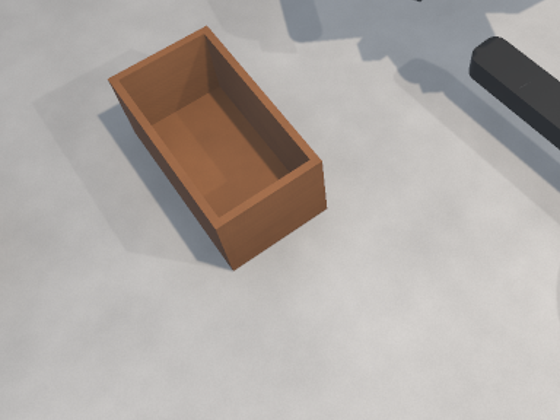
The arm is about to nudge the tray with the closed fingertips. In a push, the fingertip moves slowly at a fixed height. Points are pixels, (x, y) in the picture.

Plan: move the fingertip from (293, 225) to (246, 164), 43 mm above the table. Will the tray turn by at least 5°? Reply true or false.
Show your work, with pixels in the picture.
In the picture, it goes mostly up.
The center of mass is at (221, 149). Projected to the push's height, it's at (213, 125).
The push's line passes through the center of mass.
Pushing up, through the center of mass, slides it with almost no turn.
Answer: false
